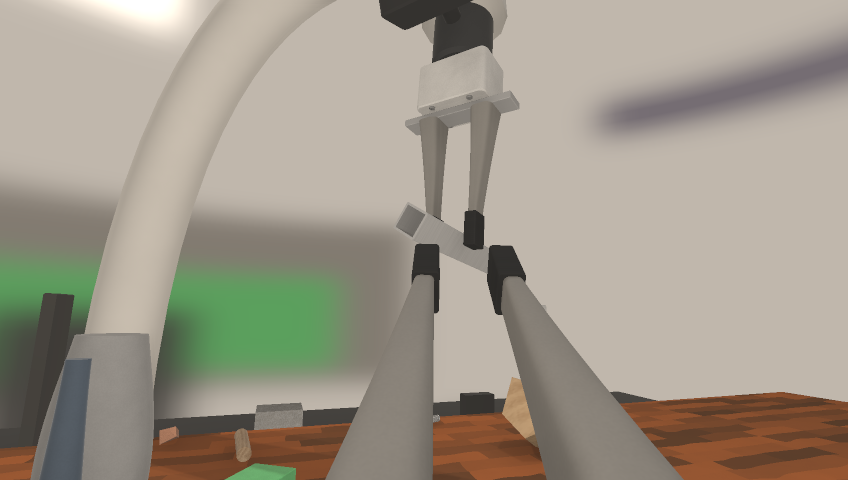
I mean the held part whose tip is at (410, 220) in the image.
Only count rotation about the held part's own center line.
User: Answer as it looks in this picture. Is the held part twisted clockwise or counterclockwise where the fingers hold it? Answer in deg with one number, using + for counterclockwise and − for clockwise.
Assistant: -31
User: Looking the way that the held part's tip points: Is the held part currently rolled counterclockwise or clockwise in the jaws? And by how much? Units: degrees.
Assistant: 31° counterclockwise
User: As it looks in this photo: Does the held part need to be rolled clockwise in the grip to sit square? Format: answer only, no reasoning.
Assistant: No
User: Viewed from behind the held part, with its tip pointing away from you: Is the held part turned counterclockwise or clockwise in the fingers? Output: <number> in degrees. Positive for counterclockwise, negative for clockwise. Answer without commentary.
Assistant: 31
